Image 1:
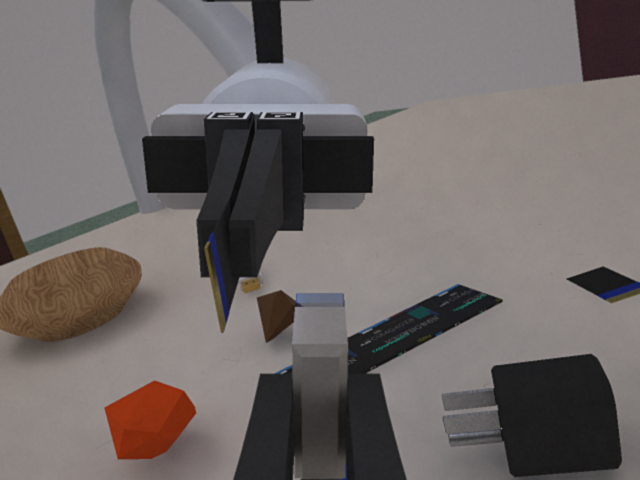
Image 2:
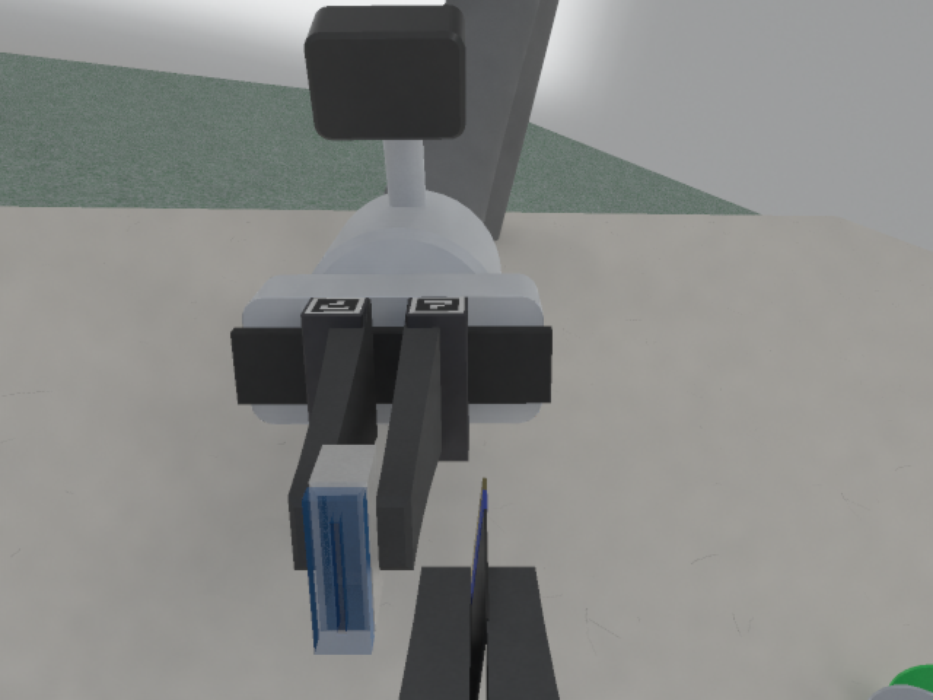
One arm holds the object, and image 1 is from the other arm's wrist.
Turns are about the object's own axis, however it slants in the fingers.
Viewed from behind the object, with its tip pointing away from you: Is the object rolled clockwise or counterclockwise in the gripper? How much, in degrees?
6 degrees clockwise

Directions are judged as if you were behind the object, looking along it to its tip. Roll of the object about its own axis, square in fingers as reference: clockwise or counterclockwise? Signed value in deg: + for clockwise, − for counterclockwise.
6

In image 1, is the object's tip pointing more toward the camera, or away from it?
toward
